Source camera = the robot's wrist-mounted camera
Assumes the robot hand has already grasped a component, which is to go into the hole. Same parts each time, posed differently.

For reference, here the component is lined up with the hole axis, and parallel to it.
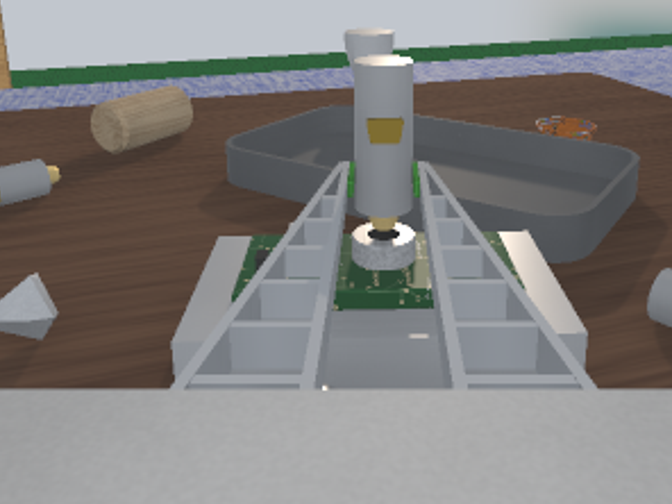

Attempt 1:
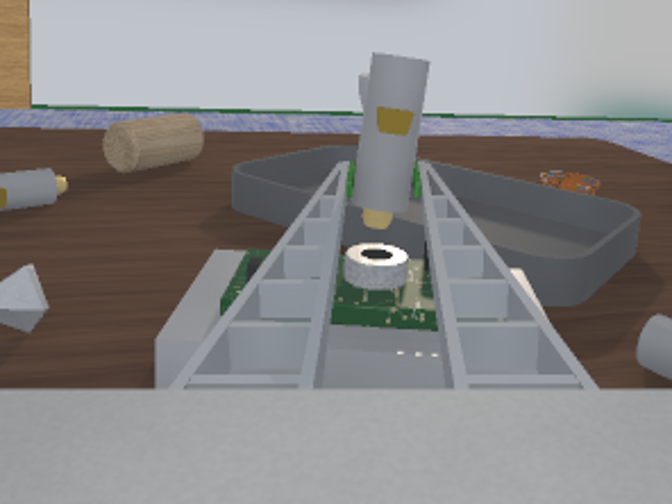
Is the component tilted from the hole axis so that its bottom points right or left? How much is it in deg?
4 deg left
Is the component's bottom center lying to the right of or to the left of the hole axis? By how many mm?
0.9 mm left
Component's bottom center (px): (375, 225)
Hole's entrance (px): (376, 254)
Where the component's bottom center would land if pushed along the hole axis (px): (373, 258)
